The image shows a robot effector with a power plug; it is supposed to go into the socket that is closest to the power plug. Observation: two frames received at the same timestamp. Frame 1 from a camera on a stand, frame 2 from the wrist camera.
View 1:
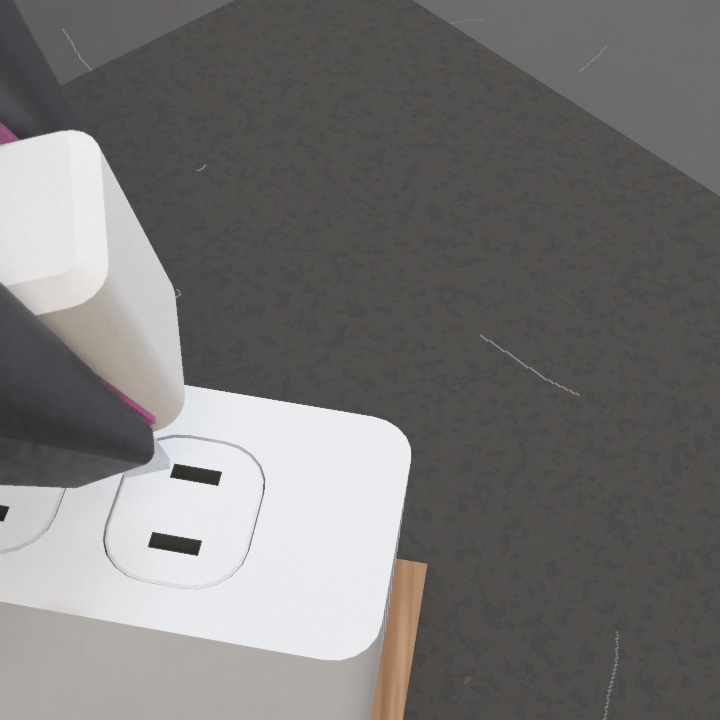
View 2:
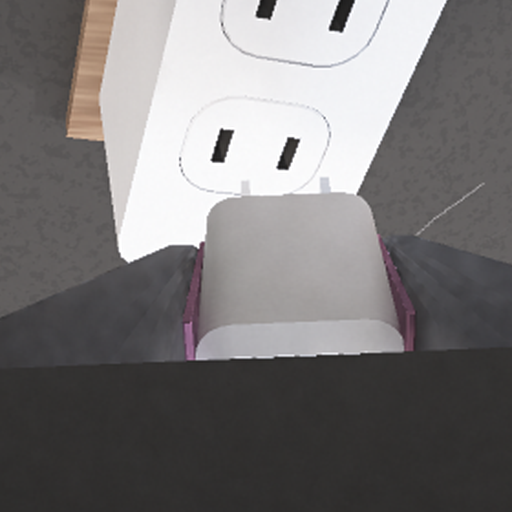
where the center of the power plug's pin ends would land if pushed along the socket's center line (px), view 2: [263, 127]
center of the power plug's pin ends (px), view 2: [285, 194]

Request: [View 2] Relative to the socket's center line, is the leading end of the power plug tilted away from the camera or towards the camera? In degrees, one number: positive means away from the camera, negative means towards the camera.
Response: 16
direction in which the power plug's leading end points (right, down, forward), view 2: [-0.03, -0.56, 0.83]

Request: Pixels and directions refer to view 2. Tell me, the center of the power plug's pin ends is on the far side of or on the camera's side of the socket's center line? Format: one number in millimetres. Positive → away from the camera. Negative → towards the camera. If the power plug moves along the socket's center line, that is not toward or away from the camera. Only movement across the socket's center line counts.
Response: -4

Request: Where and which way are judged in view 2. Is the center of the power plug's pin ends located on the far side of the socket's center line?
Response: no

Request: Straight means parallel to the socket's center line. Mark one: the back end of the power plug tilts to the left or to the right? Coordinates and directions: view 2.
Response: left

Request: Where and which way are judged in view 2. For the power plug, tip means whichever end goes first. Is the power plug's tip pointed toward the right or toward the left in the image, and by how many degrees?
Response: Toward the right, 7°
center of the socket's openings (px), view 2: [255, 150]
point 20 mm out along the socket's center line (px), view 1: [180, 426]
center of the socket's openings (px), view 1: [185, 508]

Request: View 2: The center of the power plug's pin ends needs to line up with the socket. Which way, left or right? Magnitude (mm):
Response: left, 2 mm
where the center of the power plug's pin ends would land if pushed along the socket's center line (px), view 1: [152, 503]

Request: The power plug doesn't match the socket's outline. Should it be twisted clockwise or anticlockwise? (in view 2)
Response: clockwise

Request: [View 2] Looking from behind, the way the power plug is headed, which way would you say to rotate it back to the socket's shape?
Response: Clockwise.
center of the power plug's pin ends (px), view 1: [145, 428]
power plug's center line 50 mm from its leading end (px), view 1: [9, 229]
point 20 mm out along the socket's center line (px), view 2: [278, 224]
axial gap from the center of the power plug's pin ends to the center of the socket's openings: 18 mm

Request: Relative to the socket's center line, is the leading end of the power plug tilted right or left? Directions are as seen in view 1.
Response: right

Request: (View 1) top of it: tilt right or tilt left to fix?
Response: right

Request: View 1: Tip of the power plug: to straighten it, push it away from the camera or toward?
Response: Toward

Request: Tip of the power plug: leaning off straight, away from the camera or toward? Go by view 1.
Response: Away
